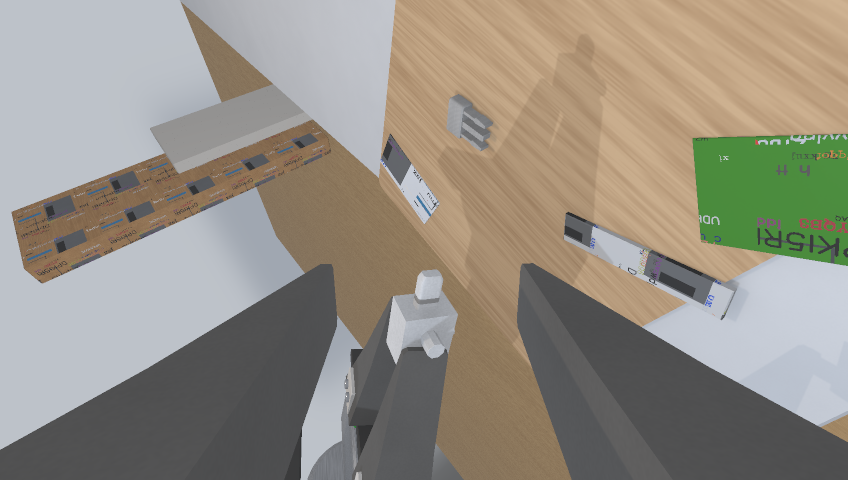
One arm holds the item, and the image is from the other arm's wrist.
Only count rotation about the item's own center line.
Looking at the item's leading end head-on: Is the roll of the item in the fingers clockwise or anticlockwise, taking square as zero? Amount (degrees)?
anticlockwise, 9.2°

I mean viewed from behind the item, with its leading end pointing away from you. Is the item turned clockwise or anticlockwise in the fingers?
clockwise
